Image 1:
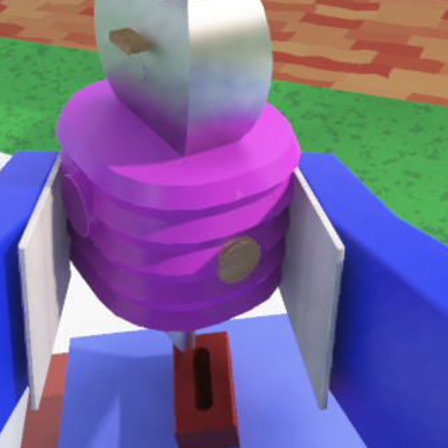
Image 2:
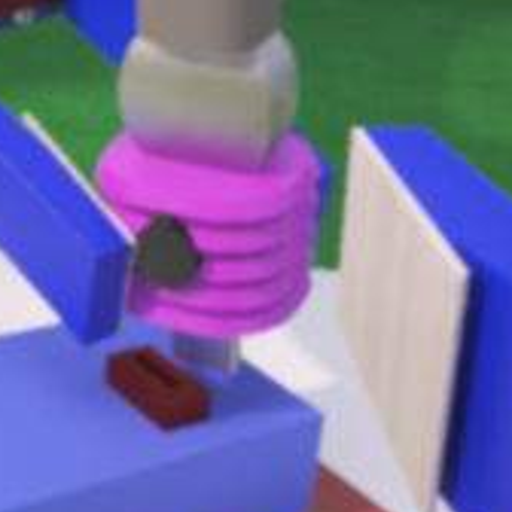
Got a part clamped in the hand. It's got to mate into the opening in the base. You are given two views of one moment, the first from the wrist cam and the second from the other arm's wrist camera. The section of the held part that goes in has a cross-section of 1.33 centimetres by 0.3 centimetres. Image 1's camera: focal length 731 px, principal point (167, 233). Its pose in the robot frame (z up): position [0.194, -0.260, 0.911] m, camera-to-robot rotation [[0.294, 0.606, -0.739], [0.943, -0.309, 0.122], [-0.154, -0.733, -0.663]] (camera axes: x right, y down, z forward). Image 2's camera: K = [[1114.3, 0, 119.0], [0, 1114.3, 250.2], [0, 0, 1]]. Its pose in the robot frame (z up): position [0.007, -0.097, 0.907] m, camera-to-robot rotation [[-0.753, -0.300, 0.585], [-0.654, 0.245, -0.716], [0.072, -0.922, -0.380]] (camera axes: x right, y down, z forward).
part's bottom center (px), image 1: (171, 328)
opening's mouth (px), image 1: (201, 377)
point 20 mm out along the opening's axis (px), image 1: (186, 300)
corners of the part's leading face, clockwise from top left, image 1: (147, 310), (160, 305), (196, 348), (182, 354)
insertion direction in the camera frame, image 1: [0.15, 0.73, 0.66]
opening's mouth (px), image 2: (158, 370)
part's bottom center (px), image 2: (205, 362)
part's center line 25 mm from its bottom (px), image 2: (206, 245)
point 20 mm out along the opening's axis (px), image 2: (167, 273)
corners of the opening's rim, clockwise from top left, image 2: (131, 357), (146, 354), (186, 385), (171, 388)
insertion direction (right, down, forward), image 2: [-0.07, 0.92, 0.38]
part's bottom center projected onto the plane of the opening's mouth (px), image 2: (202, 384)
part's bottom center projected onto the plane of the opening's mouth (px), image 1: (175, 345)
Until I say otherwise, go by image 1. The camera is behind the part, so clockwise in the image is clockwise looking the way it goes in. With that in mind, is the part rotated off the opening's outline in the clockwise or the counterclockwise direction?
It's rotated off in the counterclockwise direction.
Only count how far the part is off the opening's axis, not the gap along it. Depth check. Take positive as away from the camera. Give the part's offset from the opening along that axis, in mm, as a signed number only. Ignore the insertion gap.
+8.5
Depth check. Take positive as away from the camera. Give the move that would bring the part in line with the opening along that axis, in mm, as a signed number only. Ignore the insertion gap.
-8.5
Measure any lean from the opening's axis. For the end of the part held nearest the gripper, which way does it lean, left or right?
right
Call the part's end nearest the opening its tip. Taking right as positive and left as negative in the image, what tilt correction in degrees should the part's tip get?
10°
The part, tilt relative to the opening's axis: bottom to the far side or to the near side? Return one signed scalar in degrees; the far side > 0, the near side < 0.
-3
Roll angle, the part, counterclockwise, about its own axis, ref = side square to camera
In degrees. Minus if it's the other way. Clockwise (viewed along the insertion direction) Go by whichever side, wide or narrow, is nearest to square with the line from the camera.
31
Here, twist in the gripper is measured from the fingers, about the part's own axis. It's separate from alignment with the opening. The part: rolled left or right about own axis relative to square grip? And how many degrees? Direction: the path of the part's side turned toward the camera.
30 degrees right
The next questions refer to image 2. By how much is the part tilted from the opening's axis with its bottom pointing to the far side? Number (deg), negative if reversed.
9
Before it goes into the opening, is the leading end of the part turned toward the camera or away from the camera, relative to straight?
away
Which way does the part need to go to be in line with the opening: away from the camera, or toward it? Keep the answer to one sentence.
It needs to go away from the camera.
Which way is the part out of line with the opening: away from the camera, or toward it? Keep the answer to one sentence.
It is out of line toward the camera.
